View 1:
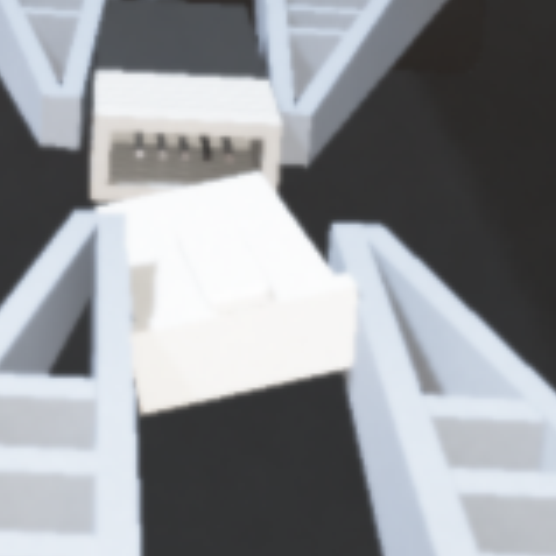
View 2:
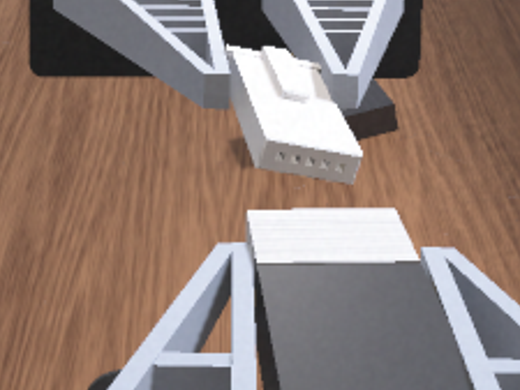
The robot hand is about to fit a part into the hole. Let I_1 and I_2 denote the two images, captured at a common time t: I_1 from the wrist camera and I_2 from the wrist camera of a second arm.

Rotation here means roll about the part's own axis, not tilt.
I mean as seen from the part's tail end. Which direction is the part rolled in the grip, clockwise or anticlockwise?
Anticlockwise
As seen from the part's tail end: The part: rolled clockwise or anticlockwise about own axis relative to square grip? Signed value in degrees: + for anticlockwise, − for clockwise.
+13.8
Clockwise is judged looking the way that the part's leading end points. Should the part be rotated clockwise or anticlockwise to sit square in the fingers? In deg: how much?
13.8° clockwise
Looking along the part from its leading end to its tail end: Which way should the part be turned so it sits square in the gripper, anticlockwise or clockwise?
Anticlockwise
